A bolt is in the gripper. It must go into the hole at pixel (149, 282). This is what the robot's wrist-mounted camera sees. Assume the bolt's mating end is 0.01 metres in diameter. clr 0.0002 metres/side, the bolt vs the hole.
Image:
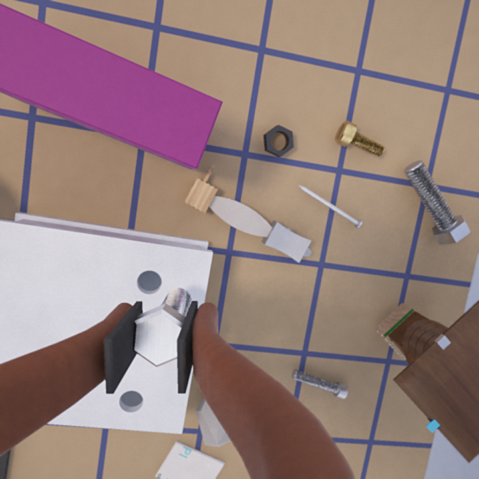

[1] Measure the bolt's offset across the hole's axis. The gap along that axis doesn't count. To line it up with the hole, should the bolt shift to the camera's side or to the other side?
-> the camera's side

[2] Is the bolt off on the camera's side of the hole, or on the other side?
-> the other side

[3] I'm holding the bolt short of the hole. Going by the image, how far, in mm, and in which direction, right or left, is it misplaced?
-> 12.5 mm, right

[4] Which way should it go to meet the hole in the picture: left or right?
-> Left

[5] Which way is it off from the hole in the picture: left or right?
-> Right

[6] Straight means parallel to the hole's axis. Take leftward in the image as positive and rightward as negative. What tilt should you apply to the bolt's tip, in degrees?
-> 8°

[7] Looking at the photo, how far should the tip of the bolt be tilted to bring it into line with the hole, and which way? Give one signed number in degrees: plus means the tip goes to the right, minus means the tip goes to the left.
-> -8°

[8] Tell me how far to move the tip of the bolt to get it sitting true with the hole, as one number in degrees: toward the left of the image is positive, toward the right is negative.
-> 8°
